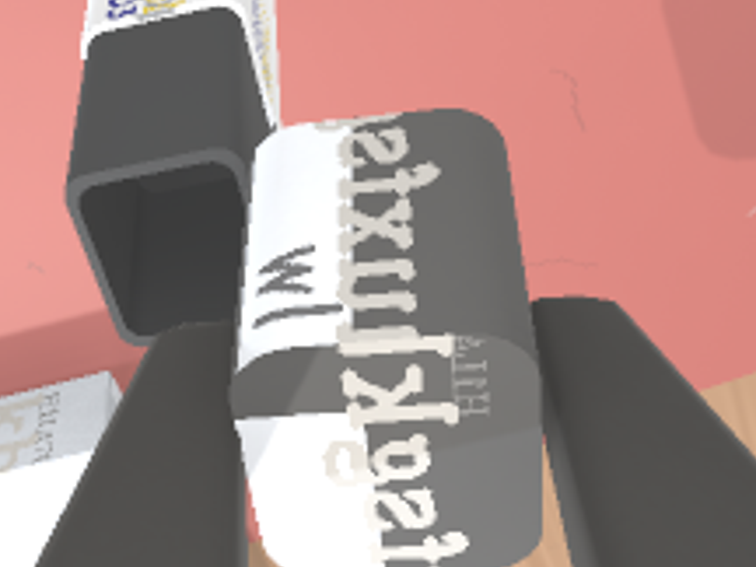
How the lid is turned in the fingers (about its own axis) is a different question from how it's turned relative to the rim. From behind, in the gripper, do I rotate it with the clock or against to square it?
with
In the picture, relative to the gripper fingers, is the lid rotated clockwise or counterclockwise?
It's rotated counterclockwise.
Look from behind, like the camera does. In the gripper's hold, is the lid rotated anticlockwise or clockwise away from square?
It's rotated anticlockwise by 4 degrees.
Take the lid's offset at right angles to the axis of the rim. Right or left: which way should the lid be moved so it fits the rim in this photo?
left
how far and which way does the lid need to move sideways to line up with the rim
17.4 mm left
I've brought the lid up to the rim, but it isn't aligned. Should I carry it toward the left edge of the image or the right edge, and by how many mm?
The left edge, 17.4 mm
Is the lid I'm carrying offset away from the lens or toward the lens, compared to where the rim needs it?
It's offset toward the lens.
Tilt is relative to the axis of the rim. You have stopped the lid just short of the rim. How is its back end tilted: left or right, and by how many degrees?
Left, 4°
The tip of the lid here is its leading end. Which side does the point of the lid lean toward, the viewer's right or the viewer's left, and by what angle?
The viewer's right, 4°
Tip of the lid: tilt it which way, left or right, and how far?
4° to the left
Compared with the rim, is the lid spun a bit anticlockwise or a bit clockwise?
clockwise
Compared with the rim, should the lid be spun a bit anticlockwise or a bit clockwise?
anticlockwise
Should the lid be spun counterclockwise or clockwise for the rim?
Counterclockwise
